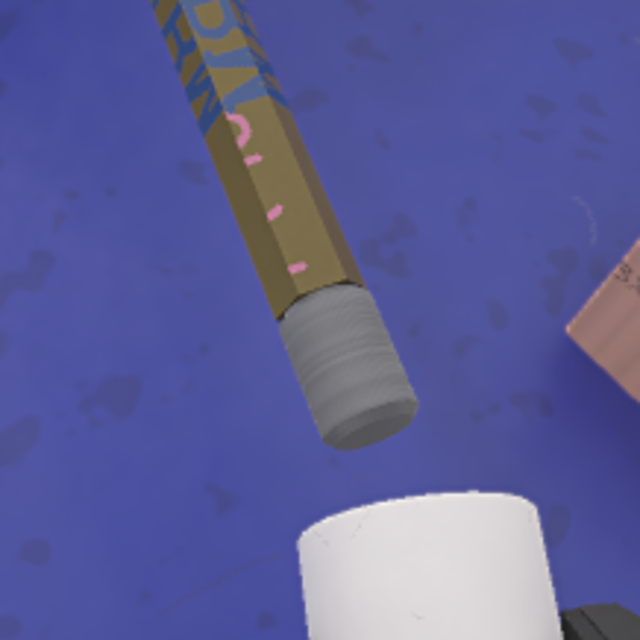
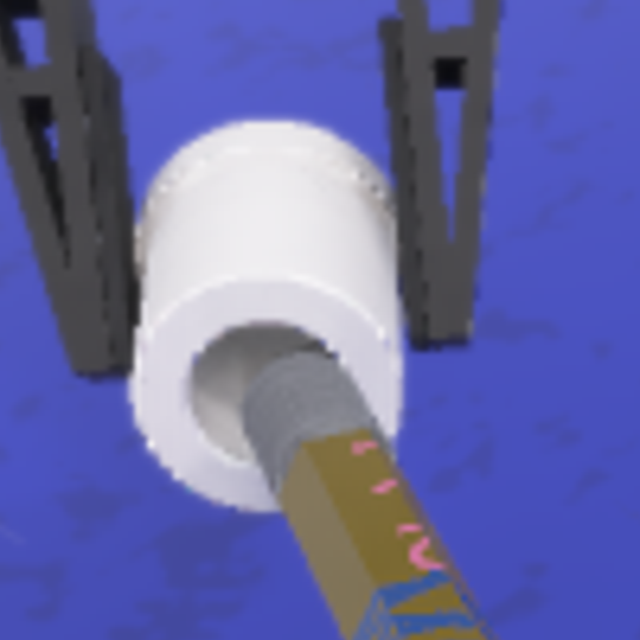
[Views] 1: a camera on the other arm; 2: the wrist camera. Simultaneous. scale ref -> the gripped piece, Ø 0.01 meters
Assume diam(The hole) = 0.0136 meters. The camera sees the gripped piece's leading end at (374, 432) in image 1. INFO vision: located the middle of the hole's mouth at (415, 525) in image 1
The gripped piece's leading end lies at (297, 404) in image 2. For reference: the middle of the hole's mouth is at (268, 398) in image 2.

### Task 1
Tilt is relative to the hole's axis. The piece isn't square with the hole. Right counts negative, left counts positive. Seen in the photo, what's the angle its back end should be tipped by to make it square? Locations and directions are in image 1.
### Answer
-13°
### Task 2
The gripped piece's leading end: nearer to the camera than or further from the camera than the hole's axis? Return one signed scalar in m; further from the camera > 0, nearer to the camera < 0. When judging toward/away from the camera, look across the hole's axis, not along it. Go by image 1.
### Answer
-0.0040
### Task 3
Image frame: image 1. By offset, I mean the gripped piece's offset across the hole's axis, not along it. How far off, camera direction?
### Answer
4.0 mm too close to the camera.
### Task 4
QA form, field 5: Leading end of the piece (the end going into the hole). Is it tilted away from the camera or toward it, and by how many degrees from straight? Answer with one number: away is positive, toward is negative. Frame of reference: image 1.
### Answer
2°
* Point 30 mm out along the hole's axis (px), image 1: (371, 250)
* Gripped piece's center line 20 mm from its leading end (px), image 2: (357, 518)
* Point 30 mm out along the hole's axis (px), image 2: (261, 584)
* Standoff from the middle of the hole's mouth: 0.0086 m
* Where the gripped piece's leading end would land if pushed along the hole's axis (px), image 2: (298, 356)
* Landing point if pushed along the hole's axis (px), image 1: (387, 519)
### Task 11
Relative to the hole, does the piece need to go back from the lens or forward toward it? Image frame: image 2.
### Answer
Back from the lens, 4.1 mm.
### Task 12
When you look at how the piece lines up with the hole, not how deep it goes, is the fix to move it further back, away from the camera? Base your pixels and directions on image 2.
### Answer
Yes
